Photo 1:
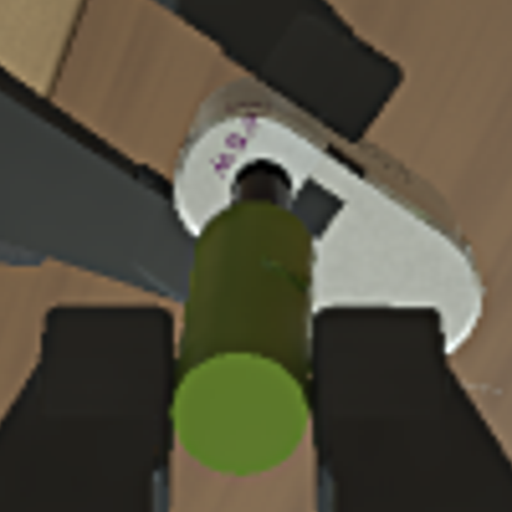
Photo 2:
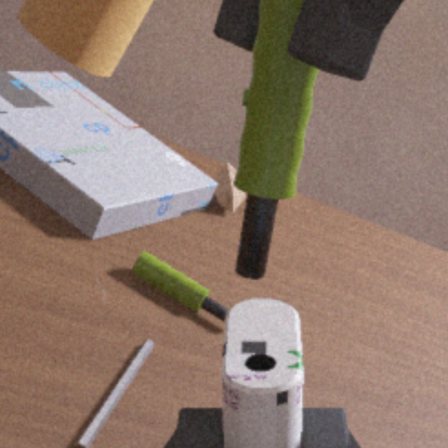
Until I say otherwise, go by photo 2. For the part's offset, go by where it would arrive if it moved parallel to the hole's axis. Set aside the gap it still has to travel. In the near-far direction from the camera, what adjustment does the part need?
Move it farther from the camera.
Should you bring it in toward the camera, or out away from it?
Out away from it
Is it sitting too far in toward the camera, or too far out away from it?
Too far in toward the camera
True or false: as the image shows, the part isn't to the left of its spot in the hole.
False
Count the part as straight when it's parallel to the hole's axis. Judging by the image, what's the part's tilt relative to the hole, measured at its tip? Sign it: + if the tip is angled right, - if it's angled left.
-9.7°
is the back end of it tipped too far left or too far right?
right
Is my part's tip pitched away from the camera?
No.
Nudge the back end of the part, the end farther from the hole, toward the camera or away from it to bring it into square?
Toward the camera
